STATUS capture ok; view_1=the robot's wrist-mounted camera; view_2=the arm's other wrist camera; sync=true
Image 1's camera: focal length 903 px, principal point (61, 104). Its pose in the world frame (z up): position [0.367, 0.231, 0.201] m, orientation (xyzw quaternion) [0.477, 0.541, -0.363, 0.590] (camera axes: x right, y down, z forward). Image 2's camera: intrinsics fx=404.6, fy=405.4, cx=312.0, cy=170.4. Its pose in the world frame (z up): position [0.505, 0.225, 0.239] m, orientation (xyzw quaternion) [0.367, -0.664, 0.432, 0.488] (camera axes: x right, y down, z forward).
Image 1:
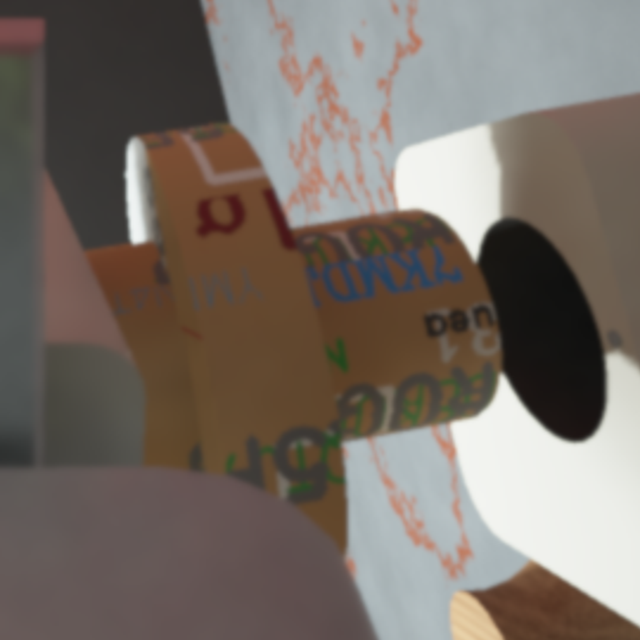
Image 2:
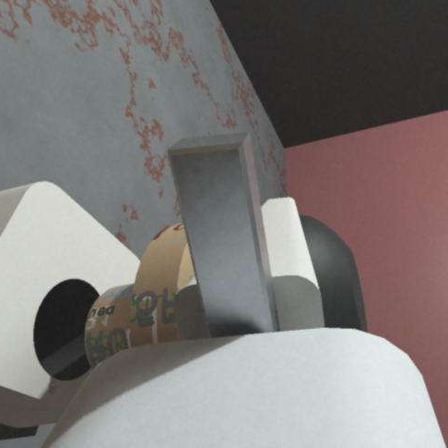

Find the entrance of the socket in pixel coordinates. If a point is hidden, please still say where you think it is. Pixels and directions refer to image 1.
(534, 327)
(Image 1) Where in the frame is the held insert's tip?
(446, 309)
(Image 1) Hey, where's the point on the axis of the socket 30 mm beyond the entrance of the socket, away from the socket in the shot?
(312, 368)
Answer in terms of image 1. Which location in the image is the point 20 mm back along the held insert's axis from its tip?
(296, 335)
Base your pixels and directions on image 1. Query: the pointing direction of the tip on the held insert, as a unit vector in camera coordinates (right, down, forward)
[0.99, -0.16, 0.05]
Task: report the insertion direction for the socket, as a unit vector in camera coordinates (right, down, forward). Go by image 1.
[0.98, -0.17, 0.04]
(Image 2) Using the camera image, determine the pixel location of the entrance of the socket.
(74, 327)
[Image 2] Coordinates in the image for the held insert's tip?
(115, 332)
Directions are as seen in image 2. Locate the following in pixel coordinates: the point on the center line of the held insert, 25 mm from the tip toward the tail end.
(190, 320)
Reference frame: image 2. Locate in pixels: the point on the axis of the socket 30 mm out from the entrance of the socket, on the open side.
(163, 311)
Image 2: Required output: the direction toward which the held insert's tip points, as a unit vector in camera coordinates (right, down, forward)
[-0.97, 0.20, 0.15]
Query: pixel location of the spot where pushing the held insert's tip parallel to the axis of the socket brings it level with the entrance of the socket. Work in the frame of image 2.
(81, 338)
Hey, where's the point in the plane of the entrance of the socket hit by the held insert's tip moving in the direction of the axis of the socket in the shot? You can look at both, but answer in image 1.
(532, 293)
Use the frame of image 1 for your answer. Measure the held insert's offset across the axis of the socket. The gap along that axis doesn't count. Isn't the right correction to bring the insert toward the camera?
No
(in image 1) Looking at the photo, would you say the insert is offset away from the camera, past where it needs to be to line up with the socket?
No
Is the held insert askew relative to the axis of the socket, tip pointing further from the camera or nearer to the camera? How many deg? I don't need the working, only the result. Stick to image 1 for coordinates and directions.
0°
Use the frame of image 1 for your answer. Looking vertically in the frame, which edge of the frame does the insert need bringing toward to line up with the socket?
The bottom edge
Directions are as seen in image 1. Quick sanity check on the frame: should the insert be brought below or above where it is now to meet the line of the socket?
Below
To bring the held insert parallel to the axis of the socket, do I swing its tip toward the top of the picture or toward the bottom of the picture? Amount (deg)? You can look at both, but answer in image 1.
1° up
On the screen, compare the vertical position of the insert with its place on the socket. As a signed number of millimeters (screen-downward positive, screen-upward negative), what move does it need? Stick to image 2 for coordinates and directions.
-3.6 mm
